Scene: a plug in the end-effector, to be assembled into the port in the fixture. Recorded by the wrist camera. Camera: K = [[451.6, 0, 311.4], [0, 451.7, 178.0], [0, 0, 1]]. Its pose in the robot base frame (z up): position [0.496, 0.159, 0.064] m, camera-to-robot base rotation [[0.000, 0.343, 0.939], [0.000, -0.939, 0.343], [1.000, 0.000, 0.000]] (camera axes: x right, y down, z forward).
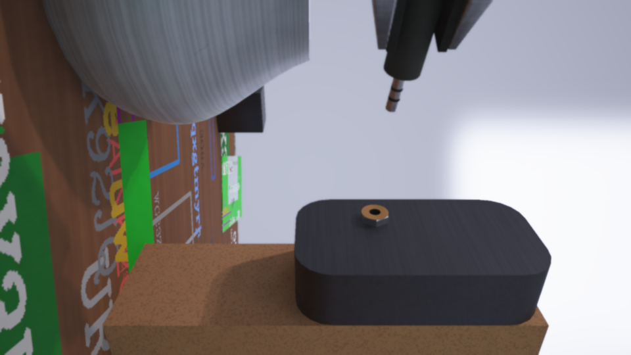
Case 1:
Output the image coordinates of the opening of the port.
(374, 212)
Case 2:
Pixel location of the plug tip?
(390, 109)
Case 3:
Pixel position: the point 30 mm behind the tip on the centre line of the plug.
(417, 15)
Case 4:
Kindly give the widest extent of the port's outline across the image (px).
12 px
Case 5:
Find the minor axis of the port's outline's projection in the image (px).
6 px
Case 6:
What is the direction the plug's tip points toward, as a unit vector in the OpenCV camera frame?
[-0.10, 0.68, 0.72]
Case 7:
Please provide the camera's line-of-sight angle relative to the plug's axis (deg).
54°
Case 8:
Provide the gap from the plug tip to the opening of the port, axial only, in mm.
35.4 mm
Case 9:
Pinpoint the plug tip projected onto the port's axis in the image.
(383, 112)
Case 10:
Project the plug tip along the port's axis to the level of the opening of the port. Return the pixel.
(381, 208)
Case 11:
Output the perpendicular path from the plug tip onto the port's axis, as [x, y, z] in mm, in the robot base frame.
[-1.3, -1.5, -2.6]
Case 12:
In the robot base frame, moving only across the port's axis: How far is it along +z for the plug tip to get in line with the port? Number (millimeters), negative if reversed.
-2.6
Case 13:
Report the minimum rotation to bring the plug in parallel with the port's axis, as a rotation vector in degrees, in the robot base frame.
[-4, -4, -17]
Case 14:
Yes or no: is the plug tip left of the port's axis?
no
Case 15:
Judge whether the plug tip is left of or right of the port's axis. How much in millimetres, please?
right, 2.2 mm
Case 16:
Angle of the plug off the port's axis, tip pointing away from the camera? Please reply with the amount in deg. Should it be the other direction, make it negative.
16
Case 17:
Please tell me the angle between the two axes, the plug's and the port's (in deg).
18°
